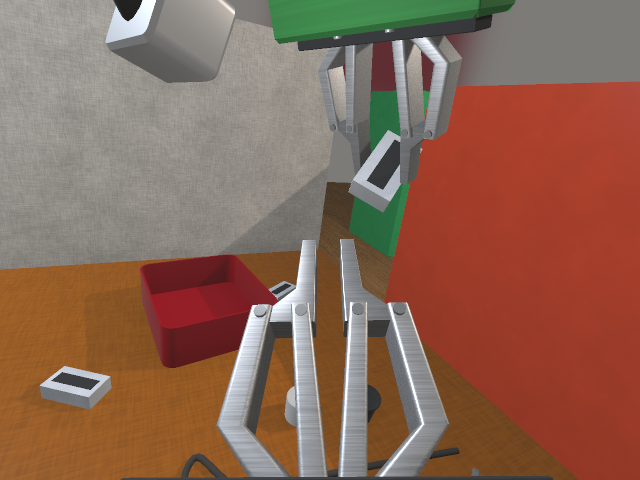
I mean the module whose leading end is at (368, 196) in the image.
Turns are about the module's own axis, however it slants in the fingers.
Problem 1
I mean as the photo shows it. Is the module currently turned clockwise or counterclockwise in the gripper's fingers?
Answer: clockwise
